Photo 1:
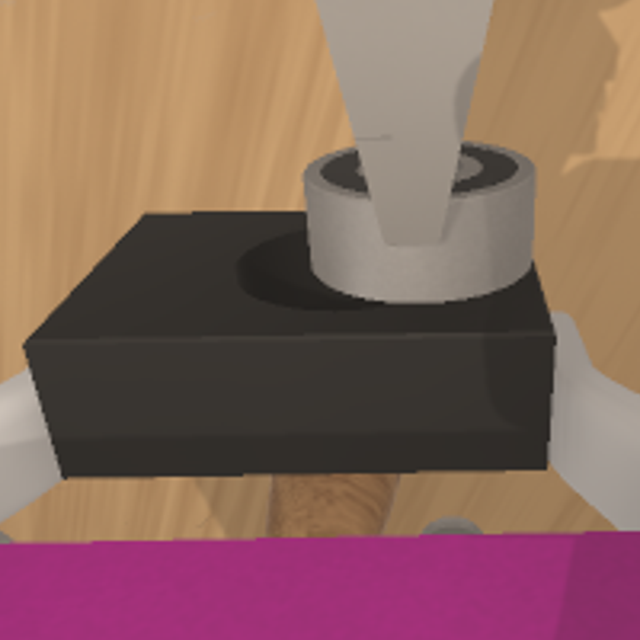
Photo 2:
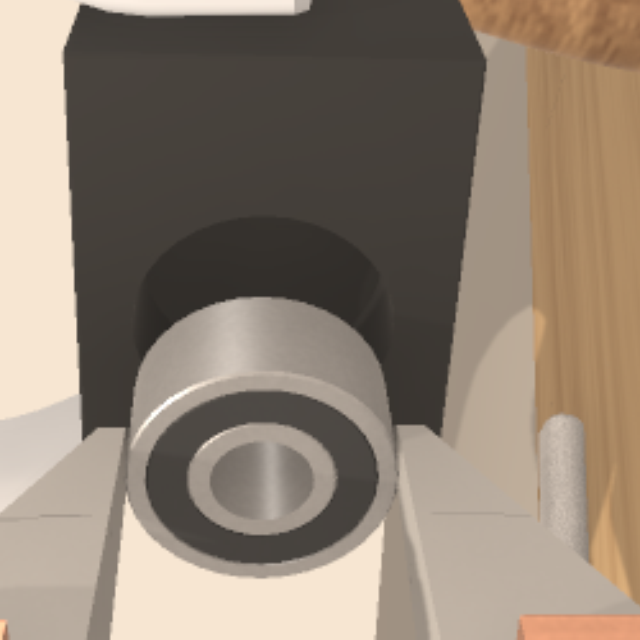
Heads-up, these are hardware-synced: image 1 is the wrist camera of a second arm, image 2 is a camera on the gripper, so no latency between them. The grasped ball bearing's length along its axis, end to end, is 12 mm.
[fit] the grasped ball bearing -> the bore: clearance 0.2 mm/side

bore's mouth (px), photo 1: [347, 262]
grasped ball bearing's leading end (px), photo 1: [422, 257]
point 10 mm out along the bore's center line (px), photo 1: [341, 189]
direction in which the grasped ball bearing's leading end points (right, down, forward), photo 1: [0.01, 0.88, 0.47]
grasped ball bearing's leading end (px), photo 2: [260, 399]
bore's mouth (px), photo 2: [263, 326]
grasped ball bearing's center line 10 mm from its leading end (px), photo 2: [261, 465]
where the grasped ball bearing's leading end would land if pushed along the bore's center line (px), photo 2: [260, 395]
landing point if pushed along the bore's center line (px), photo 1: [422, 261]
